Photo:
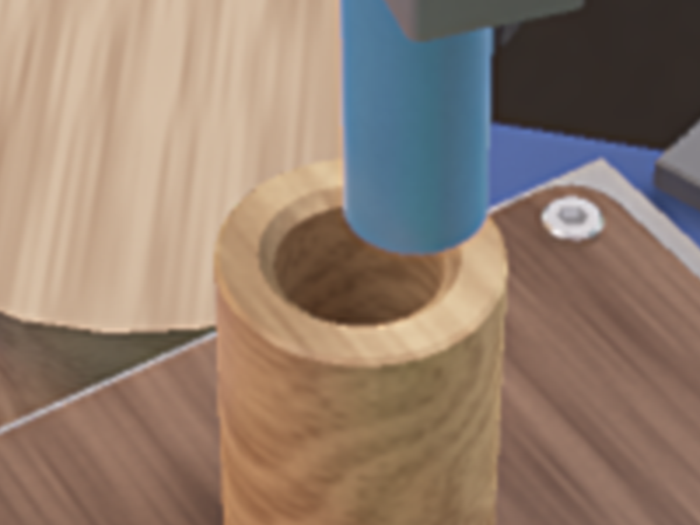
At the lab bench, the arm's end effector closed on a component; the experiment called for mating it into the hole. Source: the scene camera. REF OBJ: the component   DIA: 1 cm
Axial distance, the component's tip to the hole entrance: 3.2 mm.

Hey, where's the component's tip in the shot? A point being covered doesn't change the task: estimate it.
(415, 206)
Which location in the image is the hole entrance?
(359, 254)
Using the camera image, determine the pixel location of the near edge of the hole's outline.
(357, 316)
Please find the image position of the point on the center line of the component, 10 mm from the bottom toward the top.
(415, 95)
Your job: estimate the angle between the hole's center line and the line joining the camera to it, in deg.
45.2°
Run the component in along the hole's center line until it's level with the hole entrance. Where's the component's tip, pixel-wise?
(414, 238)
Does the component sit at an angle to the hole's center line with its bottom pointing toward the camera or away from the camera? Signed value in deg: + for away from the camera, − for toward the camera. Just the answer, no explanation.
-2.6
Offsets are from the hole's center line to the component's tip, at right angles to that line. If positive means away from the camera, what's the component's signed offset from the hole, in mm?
+1.7 mm
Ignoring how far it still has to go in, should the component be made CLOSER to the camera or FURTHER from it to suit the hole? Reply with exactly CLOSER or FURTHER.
CLOSER
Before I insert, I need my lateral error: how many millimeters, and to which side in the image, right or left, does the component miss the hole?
3.9 mm, right
